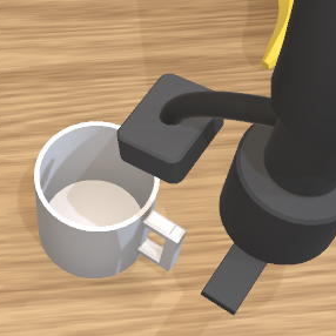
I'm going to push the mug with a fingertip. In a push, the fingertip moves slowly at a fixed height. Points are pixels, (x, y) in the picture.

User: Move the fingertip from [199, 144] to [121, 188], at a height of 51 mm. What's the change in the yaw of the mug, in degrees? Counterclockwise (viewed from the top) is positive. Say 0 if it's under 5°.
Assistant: 0
